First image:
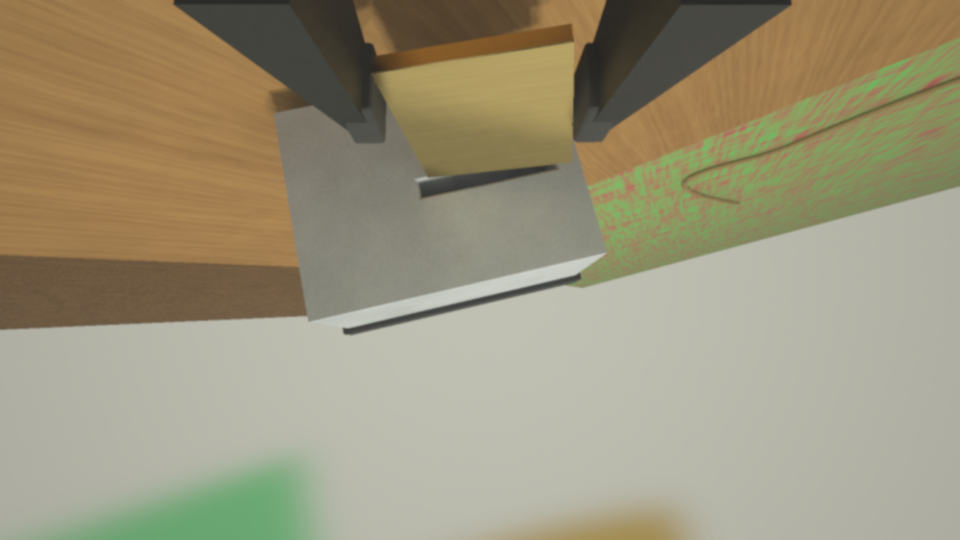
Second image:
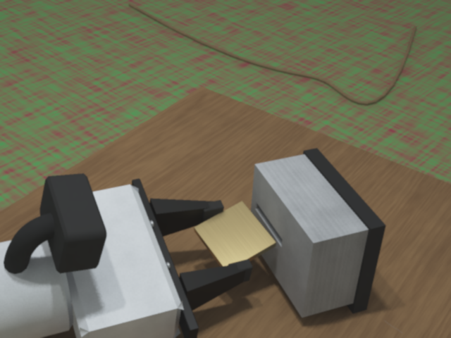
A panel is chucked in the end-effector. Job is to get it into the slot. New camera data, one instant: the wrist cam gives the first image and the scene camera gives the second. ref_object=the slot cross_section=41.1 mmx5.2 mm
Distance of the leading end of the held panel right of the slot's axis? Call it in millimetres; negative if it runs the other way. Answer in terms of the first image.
2.6
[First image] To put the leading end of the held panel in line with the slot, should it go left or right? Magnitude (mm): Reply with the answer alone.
left, 2.6 mm
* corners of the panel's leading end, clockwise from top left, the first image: [429, 164], [570, 147], [572, 162], [428, 178]
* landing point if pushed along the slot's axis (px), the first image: [496, 171]
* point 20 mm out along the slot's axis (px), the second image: [241, 229]
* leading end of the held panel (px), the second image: [258, 223]
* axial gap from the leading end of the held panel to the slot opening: 5.6 mm
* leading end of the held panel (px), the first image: [497, 163]
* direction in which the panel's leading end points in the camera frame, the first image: [0.19, 0.35, 0.92]
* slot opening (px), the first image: [487, 174]
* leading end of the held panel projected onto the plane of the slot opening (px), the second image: [266, 221]
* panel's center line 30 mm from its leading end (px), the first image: [477, 84]
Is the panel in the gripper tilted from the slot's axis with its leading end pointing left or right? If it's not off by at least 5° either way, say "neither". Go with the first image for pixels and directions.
right
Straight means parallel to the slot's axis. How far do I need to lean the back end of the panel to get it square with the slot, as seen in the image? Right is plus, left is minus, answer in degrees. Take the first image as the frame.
13°
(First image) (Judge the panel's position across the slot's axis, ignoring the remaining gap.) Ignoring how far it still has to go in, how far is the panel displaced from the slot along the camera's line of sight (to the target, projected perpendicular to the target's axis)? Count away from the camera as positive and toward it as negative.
+1.2 mm
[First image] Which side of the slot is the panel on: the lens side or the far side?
the far side
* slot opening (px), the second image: [268, 223]
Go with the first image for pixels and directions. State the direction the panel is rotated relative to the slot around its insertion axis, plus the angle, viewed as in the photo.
clockwise, 12°
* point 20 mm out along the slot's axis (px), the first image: [490, 142]
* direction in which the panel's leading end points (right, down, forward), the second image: [0.84, -0.45, 0.31]
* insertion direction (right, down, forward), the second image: [0.93, -0.18, 0.33]
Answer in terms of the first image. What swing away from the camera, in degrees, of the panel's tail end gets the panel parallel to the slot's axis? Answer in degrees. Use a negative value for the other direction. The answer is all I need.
-9
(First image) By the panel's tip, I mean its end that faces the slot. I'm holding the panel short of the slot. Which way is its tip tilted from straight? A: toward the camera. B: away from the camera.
A
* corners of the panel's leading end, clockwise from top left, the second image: [242, 200], [276, 242], [276, 246], [242, 204]
